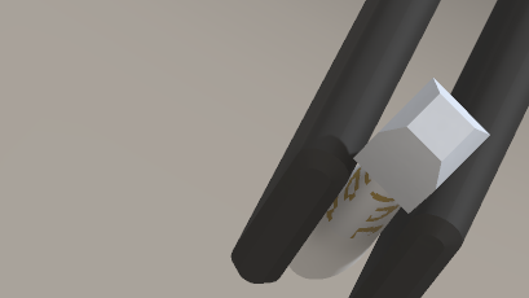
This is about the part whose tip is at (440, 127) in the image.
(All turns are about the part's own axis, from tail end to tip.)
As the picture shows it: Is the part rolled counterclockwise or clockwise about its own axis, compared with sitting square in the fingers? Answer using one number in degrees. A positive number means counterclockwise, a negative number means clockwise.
-16
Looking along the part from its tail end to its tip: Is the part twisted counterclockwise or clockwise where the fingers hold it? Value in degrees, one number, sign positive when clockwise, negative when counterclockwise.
-16
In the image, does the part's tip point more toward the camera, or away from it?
Toward
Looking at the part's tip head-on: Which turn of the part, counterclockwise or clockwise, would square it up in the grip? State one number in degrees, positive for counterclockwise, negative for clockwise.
16
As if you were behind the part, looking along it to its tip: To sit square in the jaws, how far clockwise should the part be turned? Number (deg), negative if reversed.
16
